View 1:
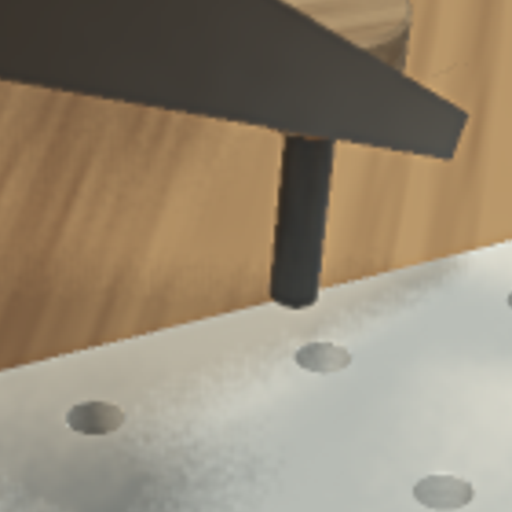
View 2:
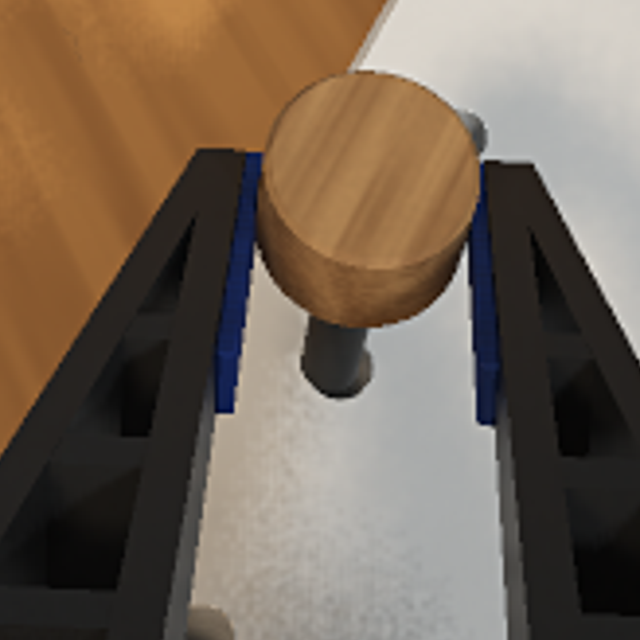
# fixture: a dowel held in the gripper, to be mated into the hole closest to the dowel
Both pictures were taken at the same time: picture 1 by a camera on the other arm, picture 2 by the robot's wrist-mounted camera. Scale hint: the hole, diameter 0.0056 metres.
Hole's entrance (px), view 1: [323, 356]
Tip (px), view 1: [293, 293]
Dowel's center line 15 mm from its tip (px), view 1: [307, 159]
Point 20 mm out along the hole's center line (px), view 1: [328, 177]
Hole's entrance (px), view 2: [339, 366]
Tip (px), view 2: [329, 363]
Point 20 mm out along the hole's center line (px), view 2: [342, 248]
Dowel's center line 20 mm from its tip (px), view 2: [356, 240]
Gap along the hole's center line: 9 mm
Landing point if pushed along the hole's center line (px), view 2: [329, 412]
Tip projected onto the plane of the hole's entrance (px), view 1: [291, 370]

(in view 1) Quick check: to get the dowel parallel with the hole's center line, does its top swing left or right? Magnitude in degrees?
4° left

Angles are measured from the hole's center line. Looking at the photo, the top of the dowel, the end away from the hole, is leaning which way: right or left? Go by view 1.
right

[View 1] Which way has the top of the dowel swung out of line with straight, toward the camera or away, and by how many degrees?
Toward the camera, 3°

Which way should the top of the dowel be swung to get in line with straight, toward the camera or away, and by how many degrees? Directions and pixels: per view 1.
Away from the camera, 3°

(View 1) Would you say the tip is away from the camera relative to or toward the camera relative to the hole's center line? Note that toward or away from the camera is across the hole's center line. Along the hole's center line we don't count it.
Toward

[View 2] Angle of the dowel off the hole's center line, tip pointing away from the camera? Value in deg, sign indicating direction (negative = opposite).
0

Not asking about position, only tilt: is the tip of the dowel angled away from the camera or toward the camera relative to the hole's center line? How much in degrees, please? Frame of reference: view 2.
0°

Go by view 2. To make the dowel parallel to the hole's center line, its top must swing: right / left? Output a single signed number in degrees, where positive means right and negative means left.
-5

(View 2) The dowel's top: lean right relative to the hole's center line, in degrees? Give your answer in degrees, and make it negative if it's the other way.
+5
